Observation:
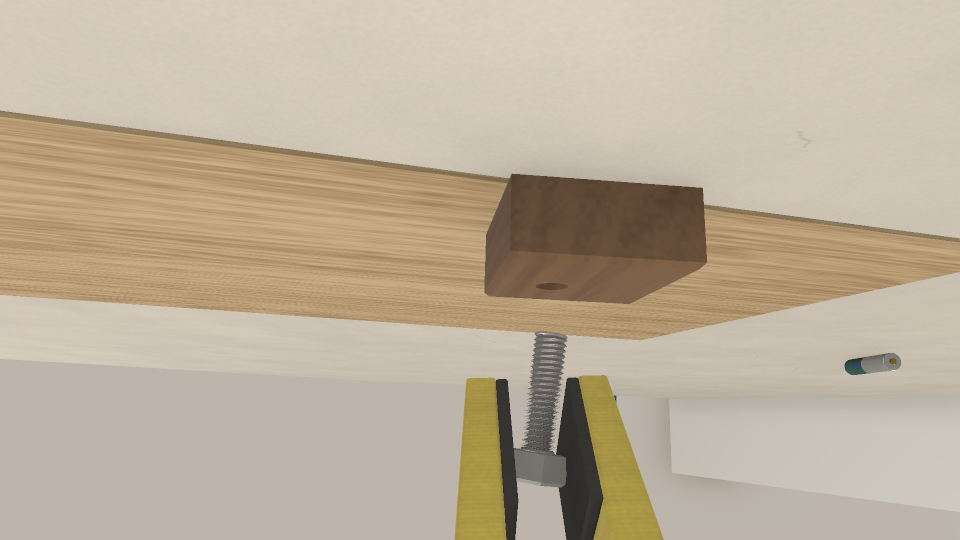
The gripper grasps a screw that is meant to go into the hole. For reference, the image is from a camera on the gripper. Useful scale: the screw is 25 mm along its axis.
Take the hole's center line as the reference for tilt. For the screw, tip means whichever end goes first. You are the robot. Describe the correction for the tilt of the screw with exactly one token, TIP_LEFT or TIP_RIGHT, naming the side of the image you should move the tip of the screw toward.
TIP_LEFT
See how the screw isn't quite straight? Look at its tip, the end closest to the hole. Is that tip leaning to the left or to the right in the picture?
Right
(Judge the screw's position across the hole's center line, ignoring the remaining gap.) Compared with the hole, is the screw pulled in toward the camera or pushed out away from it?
Pulled in
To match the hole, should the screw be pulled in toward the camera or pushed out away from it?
Pushed out
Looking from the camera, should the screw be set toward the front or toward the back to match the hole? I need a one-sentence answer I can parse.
It should be set toward the back.
